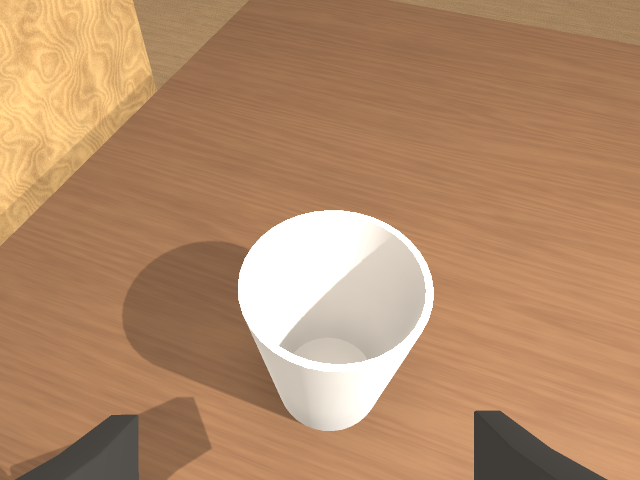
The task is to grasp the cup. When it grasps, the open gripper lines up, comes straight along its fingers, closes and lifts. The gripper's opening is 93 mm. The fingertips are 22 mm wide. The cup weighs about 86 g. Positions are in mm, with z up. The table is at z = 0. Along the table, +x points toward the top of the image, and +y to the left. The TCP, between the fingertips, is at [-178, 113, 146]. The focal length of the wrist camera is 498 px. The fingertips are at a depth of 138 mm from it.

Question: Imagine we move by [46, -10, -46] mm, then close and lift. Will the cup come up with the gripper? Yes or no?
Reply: No

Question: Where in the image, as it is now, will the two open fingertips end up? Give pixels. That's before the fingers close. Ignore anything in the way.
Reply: [219, 373] and [447, 371]

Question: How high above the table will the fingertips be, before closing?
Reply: 100 mm

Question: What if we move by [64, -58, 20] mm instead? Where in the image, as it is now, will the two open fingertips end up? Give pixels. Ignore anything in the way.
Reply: [346, 235] and [624, 234]

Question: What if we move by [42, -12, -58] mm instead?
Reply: [228, 393] and [448, 390]

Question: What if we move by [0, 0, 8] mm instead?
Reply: [130, 445] and [481, 440]
